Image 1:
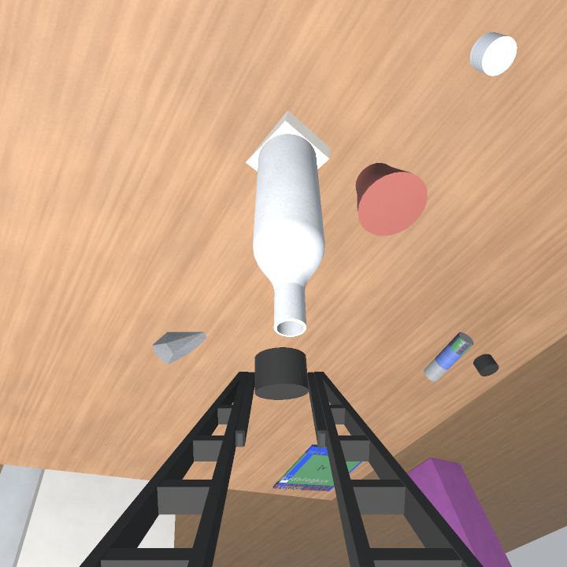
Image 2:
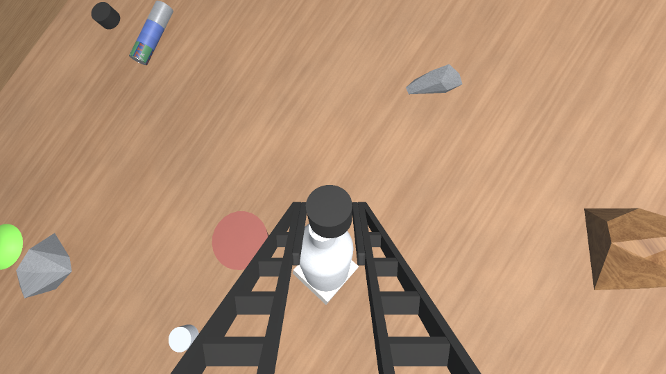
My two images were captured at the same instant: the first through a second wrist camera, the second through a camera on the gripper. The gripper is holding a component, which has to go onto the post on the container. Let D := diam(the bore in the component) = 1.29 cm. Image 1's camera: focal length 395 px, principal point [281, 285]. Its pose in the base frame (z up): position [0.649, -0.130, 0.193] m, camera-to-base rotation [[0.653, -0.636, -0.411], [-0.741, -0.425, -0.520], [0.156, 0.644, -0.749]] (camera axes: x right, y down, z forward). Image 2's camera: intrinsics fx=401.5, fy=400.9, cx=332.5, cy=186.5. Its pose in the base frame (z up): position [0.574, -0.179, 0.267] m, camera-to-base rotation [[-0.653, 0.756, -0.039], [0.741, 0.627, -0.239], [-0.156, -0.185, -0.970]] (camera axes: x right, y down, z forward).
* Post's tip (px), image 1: [290, 328]
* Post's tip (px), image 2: [322, 227]
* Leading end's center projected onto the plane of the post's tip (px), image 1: [280, 329]
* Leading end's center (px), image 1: [280, 357]
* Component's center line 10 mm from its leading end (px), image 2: [329, 207]
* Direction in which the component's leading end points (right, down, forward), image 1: [-0.04, -0.85, 0.53]
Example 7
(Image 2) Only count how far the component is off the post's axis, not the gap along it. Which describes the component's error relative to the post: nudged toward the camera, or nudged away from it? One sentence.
It's nudged away from the camera.
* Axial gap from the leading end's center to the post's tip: 0.0110 m
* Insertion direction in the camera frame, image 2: [0.00, 0.36, 0.93]
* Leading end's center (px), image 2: [330, 218]
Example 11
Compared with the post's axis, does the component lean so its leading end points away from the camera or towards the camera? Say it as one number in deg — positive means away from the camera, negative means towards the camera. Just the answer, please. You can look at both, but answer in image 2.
-7.5
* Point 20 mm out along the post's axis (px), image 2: [321, 214]
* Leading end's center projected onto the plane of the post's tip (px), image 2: [330, 225]
